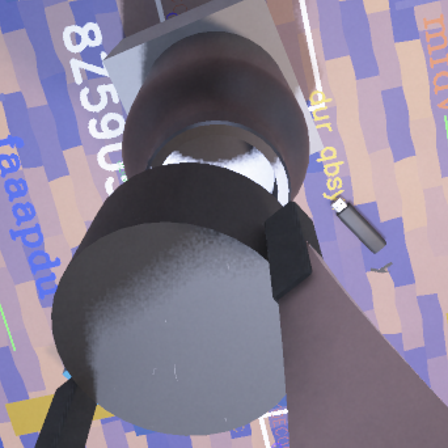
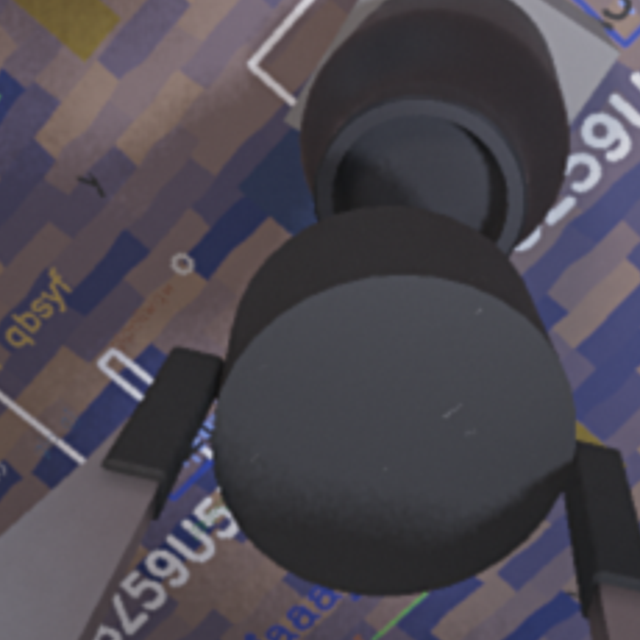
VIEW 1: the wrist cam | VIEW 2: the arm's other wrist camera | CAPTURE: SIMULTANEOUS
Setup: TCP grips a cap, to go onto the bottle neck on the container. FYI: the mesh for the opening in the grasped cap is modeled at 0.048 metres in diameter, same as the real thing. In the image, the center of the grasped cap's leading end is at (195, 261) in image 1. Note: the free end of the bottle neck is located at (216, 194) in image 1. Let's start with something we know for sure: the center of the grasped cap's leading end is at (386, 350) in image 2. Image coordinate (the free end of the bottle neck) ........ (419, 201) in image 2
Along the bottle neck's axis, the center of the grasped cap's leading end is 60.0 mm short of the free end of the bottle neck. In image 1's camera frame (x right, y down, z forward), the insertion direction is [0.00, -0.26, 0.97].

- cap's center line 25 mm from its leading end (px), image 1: (178, 326)
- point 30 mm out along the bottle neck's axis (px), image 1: (217, 230)
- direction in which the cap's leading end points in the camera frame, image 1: [0.11, -0.37, 0.92]
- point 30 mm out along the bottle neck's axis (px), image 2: (407, 248)
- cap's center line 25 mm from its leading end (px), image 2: (396, 432)
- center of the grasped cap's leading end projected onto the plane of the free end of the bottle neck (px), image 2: (416, 231)
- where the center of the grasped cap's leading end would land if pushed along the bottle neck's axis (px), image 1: (199, 180)
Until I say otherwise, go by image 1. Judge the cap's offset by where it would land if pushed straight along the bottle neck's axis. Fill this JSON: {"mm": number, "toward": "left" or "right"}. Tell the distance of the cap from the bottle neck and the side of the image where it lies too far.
{"mm": 5.4, "toward": "left"}
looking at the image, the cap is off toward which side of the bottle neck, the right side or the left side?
the left side
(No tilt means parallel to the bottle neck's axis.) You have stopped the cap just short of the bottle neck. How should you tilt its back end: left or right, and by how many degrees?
Right, 6°
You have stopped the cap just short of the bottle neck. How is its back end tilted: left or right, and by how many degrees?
Left, 6°
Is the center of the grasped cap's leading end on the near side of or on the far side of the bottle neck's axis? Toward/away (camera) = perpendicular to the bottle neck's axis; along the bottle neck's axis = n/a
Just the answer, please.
near side
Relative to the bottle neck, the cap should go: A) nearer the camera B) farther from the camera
B
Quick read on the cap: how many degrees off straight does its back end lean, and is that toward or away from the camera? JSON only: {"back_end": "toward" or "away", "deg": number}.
{"back_end": "away", "deg": 7}
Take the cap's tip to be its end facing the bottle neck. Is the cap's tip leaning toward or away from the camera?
It's leaning toward the camera.
